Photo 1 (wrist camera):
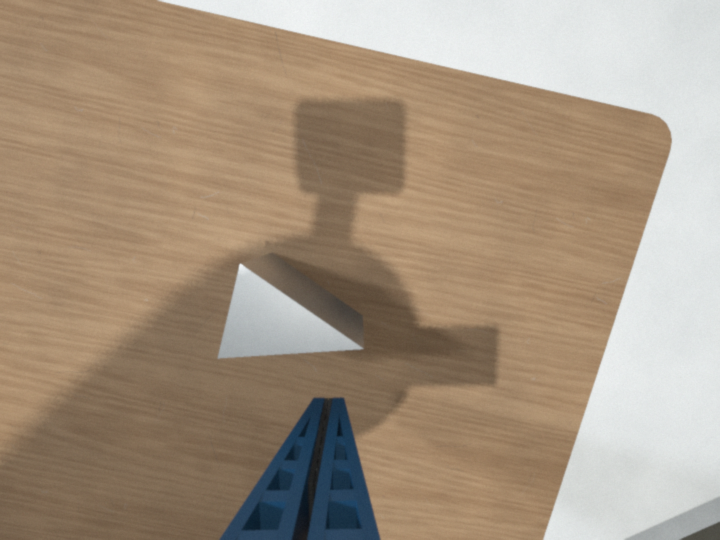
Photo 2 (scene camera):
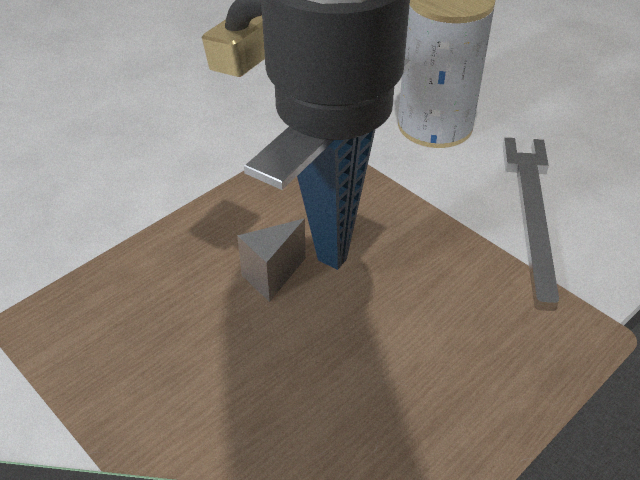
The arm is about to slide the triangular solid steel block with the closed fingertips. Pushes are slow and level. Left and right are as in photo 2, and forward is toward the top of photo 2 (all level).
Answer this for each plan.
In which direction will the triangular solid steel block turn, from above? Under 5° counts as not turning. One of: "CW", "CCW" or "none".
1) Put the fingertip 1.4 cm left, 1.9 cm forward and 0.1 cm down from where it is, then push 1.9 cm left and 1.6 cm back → none
